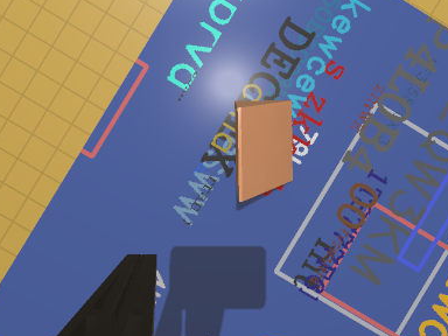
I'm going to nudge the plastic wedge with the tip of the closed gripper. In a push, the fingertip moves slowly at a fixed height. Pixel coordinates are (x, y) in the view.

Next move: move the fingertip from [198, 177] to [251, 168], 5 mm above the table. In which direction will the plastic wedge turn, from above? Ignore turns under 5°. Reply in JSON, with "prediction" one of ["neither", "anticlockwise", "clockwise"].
{"prediction": "anticlockwise"}
